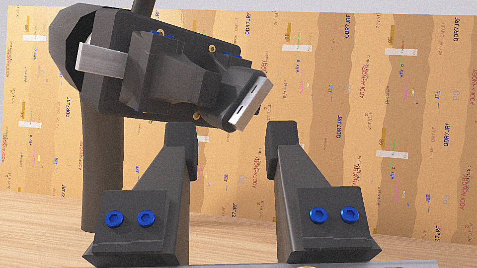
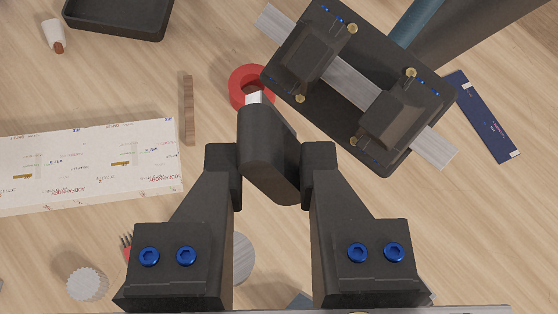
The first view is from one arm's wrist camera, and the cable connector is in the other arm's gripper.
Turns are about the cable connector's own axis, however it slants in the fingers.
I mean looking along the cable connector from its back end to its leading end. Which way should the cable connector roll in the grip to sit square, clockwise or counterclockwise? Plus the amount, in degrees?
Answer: Clockwise, 27°

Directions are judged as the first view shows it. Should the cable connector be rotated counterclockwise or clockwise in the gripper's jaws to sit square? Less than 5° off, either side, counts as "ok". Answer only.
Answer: Counterclockwise
